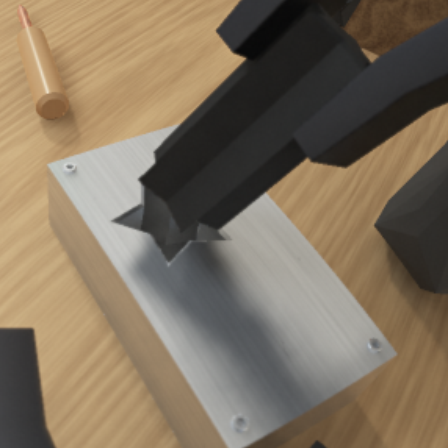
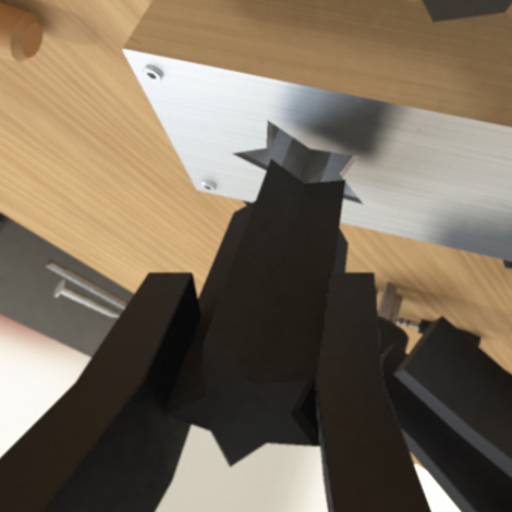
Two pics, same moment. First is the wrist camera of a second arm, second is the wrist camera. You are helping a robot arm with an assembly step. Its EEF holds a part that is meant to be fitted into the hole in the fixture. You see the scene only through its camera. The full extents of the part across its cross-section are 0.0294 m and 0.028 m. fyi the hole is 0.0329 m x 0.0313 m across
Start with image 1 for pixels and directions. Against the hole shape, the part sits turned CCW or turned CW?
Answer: CCW

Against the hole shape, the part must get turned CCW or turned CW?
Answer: CW

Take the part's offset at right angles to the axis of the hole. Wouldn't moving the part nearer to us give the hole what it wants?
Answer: No

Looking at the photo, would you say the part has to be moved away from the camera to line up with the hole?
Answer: Yes

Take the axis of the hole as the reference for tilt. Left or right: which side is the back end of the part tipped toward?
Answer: Right

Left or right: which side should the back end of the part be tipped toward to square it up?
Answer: Left

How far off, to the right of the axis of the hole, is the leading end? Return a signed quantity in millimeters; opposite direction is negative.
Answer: -0.2

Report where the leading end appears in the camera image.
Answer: (176, 196)

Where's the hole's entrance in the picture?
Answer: (173, 215)

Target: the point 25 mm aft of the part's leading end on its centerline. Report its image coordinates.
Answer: (238, 141)

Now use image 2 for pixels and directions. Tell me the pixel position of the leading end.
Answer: (296, 209)

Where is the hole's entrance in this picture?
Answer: (302, 169)

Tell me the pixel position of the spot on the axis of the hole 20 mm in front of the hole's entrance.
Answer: (275, 237)

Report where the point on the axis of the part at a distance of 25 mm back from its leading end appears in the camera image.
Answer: (282, 269)

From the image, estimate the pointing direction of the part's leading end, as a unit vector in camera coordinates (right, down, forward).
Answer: [0.00, -0.52, 0.85]

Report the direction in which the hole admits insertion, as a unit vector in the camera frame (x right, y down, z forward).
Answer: [0.25, -0.85, 0.46]

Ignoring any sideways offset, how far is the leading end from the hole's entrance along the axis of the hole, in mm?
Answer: 10.7 mm

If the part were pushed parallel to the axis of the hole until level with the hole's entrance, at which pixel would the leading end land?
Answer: (310, 174)

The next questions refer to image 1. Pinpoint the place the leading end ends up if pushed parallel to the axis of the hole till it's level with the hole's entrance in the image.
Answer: (171, 222)

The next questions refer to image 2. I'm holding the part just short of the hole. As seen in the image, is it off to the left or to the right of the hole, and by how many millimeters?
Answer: To the right, 2.4 mm

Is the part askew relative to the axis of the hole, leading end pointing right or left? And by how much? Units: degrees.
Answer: 3° left

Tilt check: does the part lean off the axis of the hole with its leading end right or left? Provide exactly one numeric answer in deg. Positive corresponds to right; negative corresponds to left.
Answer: -3
